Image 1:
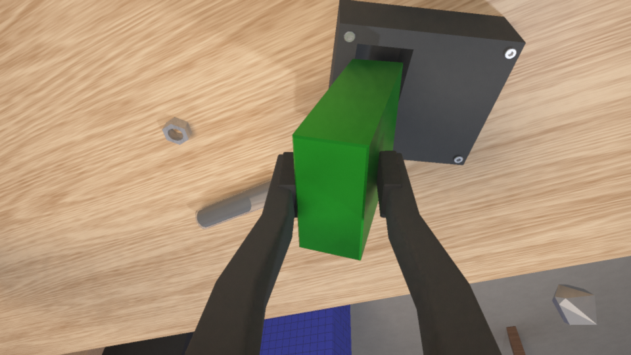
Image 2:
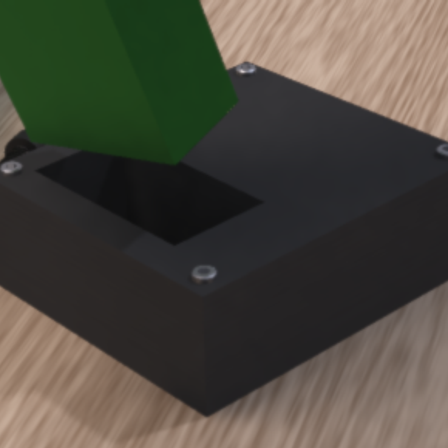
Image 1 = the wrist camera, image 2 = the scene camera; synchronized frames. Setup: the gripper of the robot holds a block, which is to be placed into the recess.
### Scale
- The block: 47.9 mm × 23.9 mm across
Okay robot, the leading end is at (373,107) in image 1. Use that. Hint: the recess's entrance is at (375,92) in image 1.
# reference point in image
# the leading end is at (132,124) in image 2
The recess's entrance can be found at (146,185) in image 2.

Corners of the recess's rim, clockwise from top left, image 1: (357,43), (413,49), (389,132), (342,128)
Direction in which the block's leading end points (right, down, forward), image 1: [0.30, -0.55, 0.78]
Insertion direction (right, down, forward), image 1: [0.04, -0.71, 0.71]
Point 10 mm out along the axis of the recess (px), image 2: (144,148)
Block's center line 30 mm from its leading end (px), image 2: (83,14)
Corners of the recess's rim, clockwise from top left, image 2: (34,170), (121,133), (265,202), (174,246)
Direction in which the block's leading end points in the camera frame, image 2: [0.37, 0.72, 0.59]
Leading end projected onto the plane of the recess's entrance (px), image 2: (136,187)
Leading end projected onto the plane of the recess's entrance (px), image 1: (371,90)
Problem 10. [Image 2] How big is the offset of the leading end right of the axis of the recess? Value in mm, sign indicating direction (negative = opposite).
-2.3
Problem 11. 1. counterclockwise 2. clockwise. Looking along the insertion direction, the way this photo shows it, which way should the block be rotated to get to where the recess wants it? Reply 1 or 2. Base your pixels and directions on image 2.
2
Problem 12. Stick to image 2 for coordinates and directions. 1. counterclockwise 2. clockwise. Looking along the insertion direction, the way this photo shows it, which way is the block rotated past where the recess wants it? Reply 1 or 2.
1
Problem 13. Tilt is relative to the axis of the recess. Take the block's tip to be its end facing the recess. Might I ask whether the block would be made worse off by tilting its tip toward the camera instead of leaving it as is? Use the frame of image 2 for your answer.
No
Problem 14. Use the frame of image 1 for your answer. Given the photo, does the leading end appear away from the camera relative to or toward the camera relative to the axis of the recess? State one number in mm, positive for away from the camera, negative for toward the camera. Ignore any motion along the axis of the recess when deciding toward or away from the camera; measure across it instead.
-1.8
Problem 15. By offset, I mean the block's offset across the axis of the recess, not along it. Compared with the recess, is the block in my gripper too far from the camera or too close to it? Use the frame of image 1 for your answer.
It's too close to the camera.
